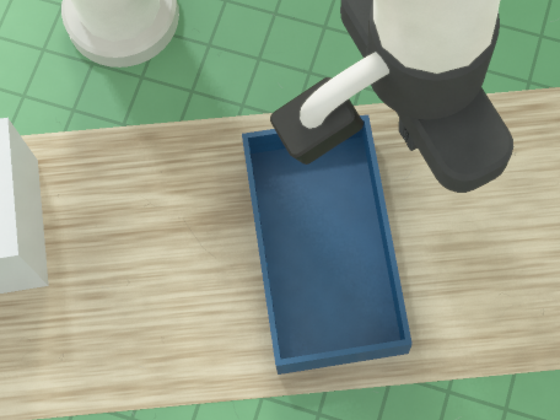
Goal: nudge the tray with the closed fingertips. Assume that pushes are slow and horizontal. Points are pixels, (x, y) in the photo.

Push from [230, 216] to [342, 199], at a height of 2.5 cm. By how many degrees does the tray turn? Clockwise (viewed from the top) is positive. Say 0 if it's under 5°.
31
